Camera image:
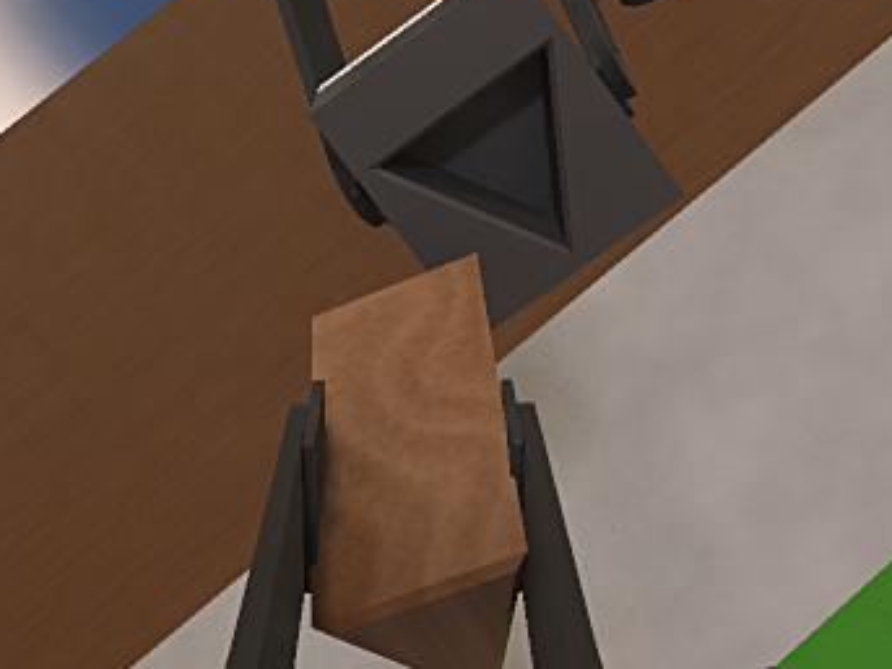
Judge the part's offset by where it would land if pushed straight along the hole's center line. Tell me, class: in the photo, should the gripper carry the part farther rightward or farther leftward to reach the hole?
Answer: It should carry it farther rightward.

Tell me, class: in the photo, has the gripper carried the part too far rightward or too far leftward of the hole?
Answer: It has carried it too far leftward.

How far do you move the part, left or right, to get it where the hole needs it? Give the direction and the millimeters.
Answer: 16.2 mm right

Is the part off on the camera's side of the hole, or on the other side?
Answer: the other side

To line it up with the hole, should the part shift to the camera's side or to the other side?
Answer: the camera's side

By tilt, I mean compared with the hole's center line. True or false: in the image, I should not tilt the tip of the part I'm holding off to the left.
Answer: True

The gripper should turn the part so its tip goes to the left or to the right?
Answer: So the tip goes to the right.

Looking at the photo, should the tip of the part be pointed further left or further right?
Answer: It should be pointed further right.

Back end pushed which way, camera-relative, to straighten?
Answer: Toward the camera.

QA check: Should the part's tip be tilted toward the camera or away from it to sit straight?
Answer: The tip should be tilted 21° away from the camera.

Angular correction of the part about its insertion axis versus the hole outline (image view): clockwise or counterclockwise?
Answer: counterclockwise

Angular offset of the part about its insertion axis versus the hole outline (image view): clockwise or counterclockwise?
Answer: clockwise
